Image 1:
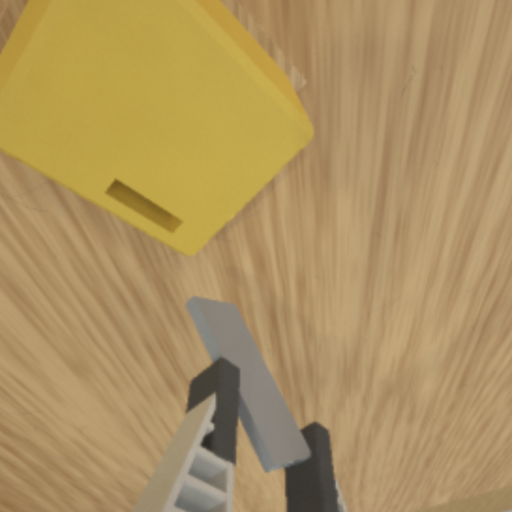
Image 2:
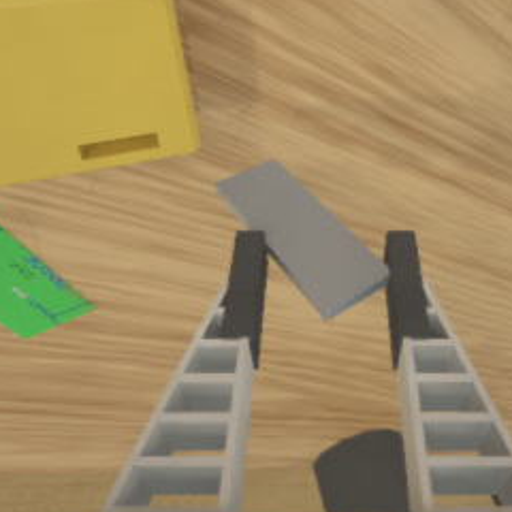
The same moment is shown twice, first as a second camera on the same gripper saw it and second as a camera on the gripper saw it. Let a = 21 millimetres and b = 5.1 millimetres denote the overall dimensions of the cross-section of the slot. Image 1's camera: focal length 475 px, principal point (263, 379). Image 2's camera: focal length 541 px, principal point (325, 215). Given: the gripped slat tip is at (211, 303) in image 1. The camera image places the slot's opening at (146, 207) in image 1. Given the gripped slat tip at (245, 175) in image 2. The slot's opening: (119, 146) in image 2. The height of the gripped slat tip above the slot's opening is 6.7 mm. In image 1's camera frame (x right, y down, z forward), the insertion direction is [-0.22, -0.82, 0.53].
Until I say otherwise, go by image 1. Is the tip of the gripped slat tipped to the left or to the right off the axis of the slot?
left
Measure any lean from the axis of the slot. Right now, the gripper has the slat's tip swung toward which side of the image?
Left
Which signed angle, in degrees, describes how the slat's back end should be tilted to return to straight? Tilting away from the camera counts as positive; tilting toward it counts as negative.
-12.7°
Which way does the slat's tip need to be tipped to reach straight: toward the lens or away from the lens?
Away from the lens, by 12.7°.
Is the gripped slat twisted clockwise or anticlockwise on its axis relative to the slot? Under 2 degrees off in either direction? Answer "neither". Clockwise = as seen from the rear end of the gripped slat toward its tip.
neither
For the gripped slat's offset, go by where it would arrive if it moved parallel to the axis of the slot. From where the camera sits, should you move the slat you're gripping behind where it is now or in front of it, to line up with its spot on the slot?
In front
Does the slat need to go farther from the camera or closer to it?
Closer to the camera, by 32.6 mm.
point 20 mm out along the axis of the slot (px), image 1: (153, 261)
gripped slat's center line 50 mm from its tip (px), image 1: (281, 446)
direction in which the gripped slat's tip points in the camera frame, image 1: [-0.43, -0.85, 0.29]
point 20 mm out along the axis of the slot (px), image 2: (122, 193)
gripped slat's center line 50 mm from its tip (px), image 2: (346, 282)
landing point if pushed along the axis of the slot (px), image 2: (241, 161)
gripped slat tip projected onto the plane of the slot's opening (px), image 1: (207, 288)
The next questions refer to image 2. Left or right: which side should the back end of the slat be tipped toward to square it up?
Left
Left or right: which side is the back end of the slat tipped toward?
Right
